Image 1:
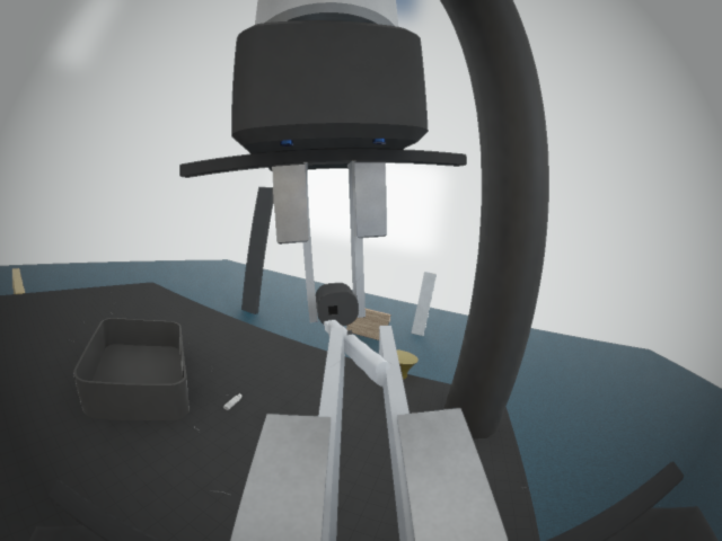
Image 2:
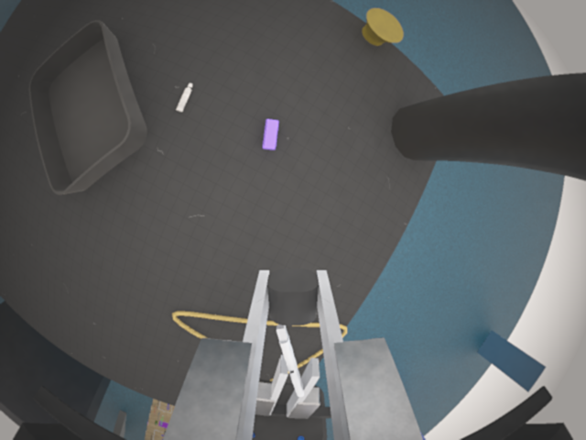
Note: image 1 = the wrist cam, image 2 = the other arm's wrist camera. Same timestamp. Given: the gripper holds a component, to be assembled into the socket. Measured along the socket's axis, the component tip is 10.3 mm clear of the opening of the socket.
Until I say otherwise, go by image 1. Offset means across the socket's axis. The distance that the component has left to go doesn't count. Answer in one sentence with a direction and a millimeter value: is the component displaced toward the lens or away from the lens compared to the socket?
It is displaced 1.7 mm away from the lens.
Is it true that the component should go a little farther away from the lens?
No
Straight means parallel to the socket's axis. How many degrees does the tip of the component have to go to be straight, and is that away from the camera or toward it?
5°, toward the camera
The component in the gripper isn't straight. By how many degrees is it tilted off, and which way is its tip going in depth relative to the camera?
5°, tip away from the camera
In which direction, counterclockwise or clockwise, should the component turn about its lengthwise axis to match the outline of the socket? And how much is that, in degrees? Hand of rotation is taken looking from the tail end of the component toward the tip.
Unclear from this view: probably between 11° clockwise and 24° counterclockwise. A closer look or another angle would help.
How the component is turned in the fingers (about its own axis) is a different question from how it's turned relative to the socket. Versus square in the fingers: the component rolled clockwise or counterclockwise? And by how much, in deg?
Hard to tell from this view: somewhere between 10° clockwise and 25° counterclockwise. I'd look again from closer, or from another side.
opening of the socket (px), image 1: (333, 310)
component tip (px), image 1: (328, 325)
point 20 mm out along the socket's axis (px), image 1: (338, 328)
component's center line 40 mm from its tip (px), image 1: (368, 360)
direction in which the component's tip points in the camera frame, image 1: [-0.38, -0.08, 0.92]
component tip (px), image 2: (280, 326)
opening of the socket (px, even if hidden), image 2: (287, 312)
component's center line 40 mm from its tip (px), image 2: (297, 382)
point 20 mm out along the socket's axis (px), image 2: (287, 345)
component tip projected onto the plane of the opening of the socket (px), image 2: (279, 309)
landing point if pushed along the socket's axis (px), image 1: (326, 315)
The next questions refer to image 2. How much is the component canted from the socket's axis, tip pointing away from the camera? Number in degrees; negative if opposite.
8
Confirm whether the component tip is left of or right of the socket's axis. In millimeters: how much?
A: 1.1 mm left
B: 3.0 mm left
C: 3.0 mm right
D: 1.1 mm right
B
